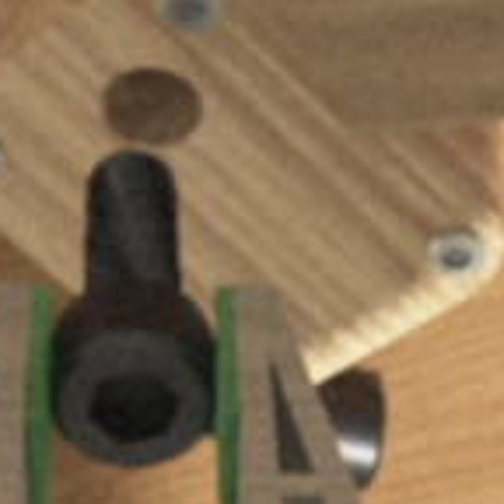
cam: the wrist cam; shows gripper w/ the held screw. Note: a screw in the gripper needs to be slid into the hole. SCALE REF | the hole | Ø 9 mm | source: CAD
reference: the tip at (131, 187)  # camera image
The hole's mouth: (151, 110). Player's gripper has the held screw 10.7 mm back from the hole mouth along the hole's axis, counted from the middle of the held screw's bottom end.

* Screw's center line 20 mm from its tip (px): (132, 319)
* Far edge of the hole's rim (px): (145, 149)
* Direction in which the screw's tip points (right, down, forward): [-0.01, -0.48, 0.88]
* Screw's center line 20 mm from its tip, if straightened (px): (103, 353)
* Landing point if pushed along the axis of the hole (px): (145, 109)

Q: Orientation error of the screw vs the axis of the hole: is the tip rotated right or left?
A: Left

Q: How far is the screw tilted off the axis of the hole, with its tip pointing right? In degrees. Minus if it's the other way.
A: -5

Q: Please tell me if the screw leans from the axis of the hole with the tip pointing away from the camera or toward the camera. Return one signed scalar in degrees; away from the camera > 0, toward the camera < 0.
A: 11

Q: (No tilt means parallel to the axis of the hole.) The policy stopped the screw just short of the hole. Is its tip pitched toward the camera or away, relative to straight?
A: Its tip is pitched away from the camera.
